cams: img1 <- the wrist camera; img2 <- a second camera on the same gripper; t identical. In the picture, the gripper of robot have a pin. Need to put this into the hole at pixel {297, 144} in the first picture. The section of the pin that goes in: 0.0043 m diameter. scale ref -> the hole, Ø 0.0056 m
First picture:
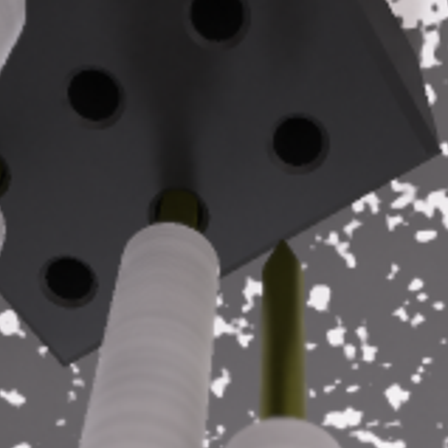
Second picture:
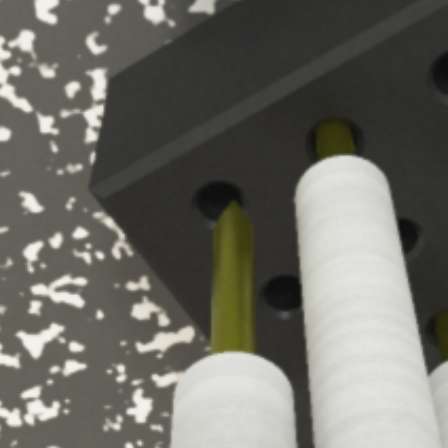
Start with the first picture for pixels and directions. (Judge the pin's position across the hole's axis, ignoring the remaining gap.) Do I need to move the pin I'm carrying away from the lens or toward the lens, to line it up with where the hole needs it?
I need to move it toward the lens.
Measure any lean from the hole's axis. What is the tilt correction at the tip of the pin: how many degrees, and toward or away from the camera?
3° away from the camera
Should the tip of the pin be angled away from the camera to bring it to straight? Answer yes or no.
yes
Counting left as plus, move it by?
-1.8 mm
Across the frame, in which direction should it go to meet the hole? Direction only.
right
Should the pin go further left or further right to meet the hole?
right
